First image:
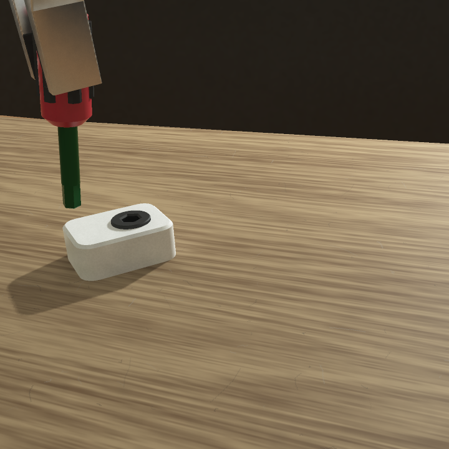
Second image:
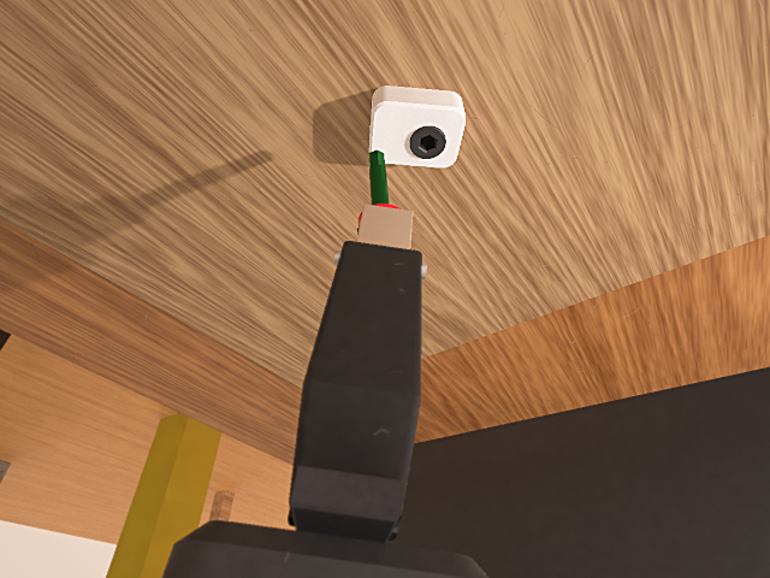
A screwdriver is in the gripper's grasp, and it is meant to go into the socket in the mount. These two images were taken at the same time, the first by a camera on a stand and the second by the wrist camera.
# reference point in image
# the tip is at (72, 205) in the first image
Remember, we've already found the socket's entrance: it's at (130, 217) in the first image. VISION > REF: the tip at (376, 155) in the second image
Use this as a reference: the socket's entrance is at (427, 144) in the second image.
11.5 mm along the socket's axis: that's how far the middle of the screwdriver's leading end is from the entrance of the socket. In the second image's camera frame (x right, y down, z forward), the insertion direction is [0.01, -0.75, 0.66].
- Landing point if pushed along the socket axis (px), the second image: (376, 141)
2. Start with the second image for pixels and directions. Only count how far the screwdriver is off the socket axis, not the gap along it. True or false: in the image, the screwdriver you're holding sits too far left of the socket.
True
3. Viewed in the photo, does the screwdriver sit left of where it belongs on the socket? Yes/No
Yes
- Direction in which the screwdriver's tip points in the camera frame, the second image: [-0.06, -0.82, 0.57]
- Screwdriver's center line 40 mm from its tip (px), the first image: (66, 108)
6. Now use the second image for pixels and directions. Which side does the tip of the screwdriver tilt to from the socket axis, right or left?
Left
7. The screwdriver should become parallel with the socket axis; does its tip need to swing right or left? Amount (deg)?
Right, 3.5°
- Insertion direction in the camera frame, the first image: [0.06, 0.91, 0.41]
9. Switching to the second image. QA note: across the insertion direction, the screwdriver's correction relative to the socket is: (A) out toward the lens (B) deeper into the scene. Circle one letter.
B
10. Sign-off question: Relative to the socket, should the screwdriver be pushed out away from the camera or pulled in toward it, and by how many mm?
Out away from the camera, 3.1 mm
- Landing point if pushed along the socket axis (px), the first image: (76, 231)
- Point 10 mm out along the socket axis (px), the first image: (127, 195)
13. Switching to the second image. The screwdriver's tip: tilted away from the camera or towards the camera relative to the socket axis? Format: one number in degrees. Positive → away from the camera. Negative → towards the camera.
-6.7
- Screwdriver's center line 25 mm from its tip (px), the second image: (379, 196)
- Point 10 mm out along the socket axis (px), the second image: (429, 156)
